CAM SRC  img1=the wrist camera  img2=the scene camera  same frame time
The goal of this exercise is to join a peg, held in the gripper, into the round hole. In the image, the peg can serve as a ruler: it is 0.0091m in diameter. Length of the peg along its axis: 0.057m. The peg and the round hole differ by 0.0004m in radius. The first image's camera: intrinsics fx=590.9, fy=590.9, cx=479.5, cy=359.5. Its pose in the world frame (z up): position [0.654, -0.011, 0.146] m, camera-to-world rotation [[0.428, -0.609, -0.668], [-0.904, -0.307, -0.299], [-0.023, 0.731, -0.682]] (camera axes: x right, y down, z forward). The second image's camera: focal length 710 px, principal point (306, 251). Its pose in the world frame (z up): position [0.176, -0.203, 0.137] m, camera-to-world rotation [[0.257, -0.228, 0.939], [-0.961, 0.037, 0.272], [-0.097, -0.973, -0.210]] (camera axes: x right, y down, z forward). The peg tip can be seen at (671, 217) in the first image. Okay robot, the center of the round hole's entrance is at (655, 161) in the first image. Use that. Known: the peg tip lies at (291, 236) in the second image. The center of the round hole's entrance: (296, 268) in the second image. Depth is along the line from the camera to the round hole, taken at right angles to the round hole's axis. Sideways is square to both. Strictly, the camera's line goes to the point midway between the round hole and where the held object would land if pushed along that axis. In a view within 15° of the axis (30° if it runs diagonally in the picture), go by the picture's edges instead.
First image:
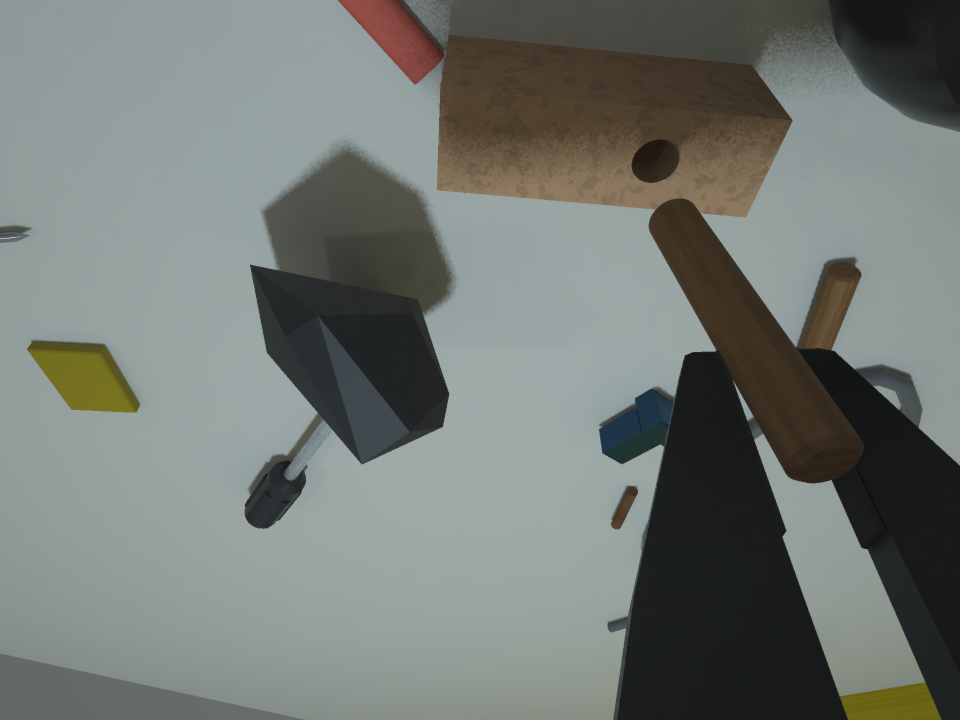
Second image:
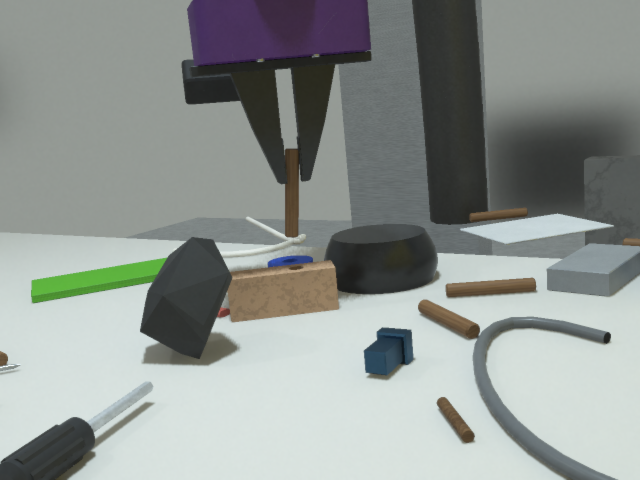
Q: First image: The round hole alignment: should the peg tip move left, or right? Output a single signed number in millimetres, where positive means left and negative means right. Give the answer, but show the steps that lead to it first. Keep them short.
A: Leading end at (671, 217), round hole at (655, 161)
Gap along the axis ≈ 21.1 mm
Pushed straight in, it lands at (651, 161)
Its miss has a component of 3.6 px left
Scale that way ≈ 5.07 px/mm
Offset = 3.6 / 5.07 = 0.7 mm
=> -0.7
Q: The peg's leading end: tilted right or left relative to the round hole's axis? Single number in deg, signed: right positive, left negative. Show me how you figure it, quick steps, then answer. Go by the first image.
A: Leading end at (671, 217)
50 mm back along its center line: (799, 419)
If it were straight, that would be at (747, 435)
The difference has a component of 54.6 px right
At about 8.5 px/mm, that's 54.6 / 8.5 = 6.4 mm
Its rear end leans asin(6.4 / 50) = 7° that way, so its leading end points left
=> -7
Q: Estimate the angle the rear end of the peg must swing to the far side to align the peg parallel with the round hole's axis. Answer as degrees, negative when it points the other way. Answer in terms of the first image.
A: 0
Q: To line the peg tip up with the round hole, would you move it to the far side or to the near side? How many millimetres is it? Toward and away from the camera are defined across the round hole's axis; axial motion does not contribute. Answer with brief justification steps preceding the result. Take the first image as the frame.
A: The first image: leading end at (671, 217), round hole at (655, 161)
The second image: leading end at (291, 236), round hole at (296, 268)
Let g be the gap along the axis, d the offset away from the first image's camera, and s the offset to the right in the first image
s ≈ -0.7 mm
In the first image it looks 10.6 mm out along the axis: 0.52 g + 0.85 d = 10.6
In the second image it looks 20.5 mm out along the axis: 0.97 g - 0.19 d + 0.14 s = 20.5
Solving: g = 21.1 mm, d = -0.5 mm
=> Far side, 0.5 mm
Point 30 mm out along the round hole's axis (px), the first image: (685, 246)
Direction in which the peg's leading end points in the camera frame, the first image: [-0.09, -0.69, 0.72]
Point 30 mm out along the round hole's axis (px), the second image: (291, 223)
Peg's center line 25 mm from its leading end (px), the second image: (291, 198)
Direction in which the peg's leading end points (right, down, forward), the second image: [0.00, 0.99, 0.13]
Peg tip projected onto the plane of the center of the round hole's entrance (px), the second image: (294, 268)
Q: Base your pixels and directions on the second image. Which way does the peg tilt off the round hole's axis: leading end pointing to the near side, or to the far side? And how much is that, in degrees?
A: Near side, 4°
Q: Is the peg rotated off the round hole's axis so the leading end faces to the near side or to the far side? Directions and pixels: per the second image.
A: Near side
